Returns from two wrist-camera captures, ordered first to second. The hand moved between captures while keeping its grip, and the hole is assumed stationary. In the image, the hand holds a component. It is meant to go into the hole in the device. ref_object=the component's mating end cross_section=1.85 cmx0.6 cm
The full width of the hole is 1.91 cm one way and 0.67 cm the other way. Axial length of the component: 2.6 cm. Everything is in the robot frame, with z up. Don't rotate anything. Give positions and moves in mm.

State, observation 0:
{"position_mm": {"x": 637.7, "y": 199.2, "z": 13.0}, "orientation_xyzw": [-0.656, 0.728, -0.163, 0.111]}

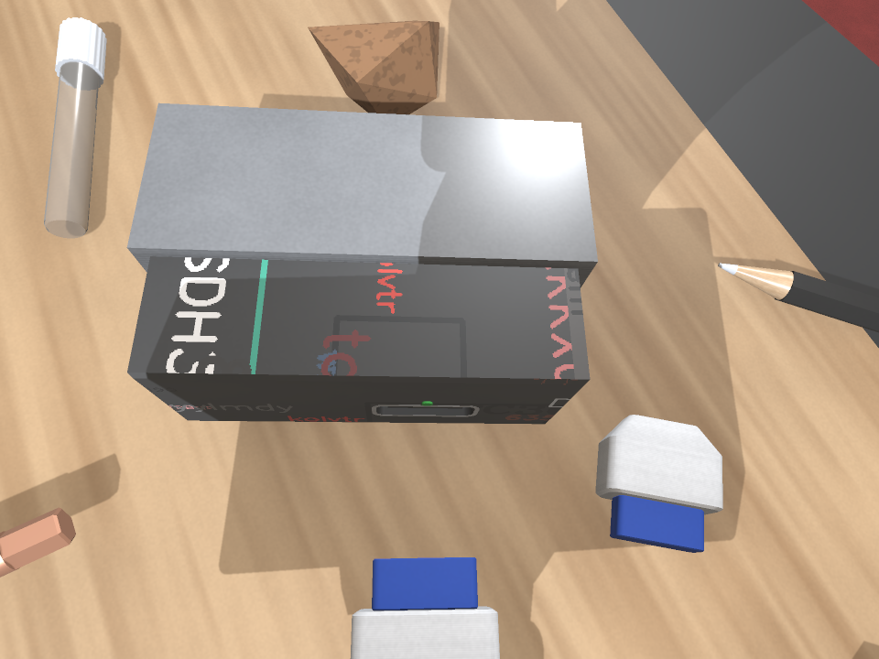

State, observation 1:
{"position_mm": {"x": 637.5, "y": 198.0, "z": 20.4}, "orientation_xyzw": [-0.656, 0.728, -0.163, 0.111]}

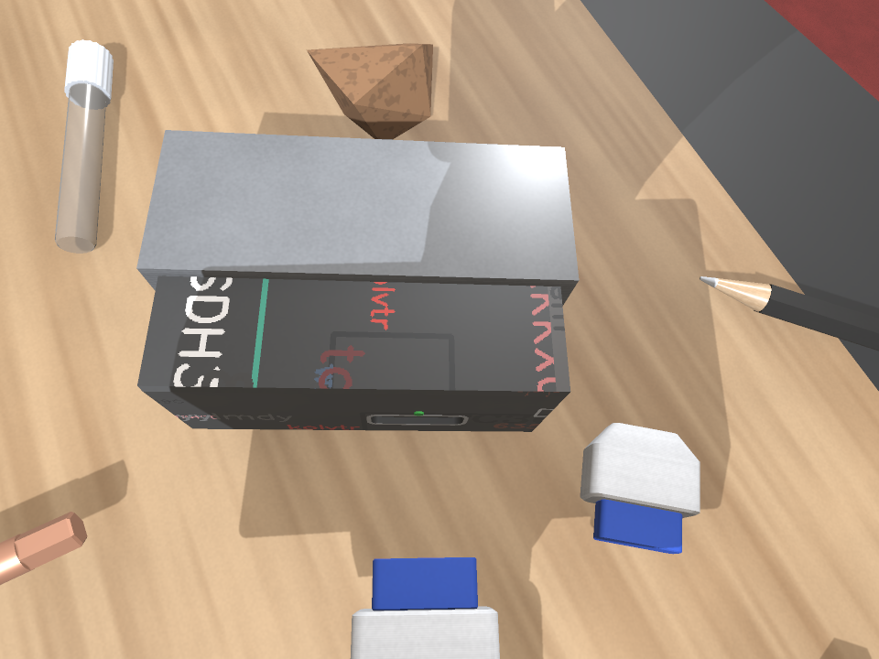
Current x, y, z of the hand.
{"x": 637.5, "y": 198.0, "z": 20.4}
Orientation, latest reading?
[-0.656, 0.728, -0.163, 0.111]
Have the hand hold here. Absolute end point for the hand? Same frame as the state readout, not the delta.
{"x": 637.5, "y": 198.0, "z": 20.4}
